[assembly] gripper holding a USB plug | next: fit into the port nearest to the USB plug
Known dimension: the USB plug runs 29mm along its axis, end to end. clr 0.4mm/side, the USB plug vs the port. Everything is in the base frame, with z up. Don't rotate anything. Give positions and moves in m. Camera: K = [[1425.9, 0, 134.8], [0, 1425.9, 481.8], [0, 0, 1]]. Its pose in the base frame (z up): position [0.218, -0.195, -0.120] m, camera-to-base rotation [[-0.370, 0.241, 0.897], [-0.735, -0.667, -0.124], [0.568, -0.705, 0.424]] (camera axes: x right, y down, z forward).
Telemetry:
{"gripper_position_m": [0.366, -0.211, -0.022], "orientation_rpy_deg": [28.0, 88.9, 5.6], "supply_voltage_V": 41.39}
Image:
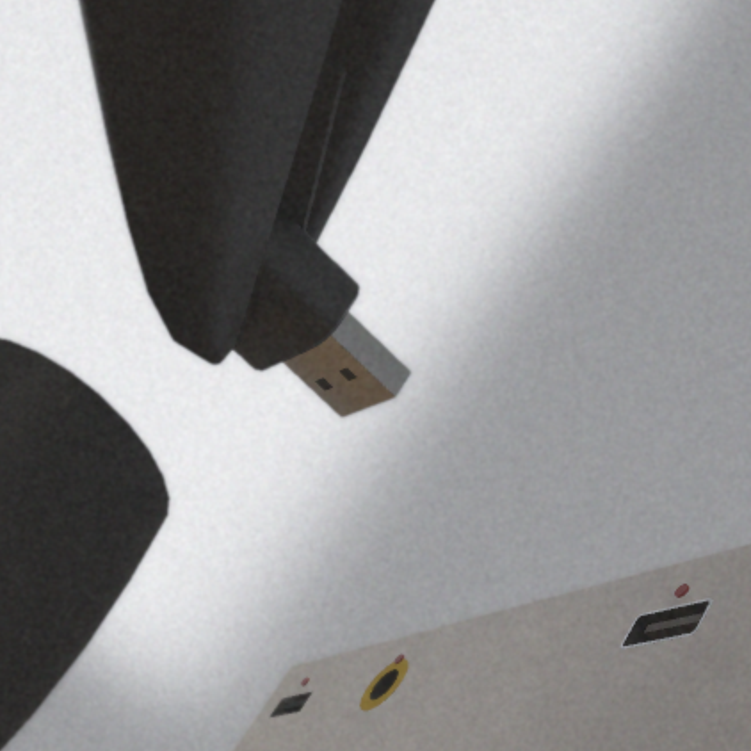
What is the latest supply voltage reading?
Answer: 41.39 V

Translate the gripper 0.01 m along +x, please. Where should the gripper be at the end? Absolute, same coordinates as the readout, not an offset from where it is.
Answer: [0.376, -0.211, -0.022]
